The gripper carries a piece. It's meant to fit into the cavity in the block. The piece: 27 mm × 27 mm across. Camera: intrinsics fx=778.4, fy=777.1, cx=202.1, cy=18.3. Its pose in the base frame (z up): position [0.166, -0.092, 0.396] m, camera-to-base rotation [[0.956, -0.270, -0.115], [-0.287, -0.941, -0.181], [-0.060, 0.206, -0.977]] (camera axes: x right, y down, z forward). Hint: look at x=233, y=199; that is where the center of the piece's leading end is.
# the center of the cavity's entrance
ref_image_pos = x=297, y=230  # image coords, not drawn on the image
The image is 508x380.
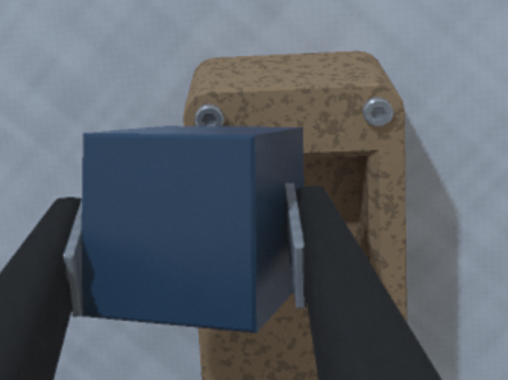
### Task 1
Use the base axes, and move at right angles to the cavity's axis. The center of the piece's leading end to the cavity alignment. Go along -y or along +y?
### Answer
-y

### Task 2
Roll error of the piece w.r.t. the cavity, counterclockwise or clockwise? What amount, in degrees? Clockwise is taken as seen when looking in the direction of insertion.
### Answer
0 degrees

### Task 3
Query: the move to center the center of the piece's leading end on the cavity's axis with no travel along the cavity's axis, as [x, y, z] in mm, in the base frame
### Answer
[8.8, -15.9, 0.0]

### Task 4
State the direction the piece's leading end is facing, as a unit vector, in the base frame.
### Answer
[0.17, -0.35, -0.92]

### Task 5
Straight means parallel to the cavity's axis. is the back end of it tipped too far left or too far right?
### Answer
left

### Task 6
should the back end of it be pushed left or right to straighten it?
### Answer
right

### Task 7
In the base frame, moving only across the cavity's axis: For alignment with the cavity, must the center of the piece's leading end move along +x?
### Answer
Yes

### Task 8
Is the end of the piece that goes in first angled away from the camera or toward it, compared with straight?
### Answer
away

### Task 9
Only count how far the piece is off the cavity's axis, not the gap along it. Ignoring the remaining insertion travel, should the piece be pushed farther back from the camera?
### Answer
Yes.

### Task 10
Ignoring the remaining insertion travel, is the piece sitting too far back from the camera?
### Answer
No.

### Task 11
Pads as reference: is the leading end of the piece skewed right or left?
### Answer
Right

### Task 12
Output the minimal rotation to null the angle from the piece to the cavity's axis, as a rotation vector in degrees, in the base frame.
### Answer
[21, 10, 0]
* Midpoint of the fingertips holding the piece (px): x=190, y=215
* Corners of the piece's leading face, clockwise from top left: x=168, y=128, x=300, y=129, x=302, y=274, x=168, y=265
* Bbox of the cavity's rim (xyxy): [220, 159, 371, 297]
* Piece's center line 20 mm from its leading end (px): x=198, y=213
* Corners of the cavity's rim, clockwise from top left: x=220, y=165, x=368, y=159, x=371, y=294, x=228, y=297
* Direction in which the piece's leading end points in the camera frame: [0.32, 0.10, 0.94]

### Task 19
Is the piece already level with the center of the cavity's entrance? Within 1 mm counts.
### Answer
No
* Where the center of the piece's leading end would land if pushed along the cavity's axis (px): x=234, y=171
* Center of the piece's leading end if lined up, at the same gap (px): x=301, y=263
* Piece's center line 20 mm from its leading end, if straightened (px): x=230, y=252
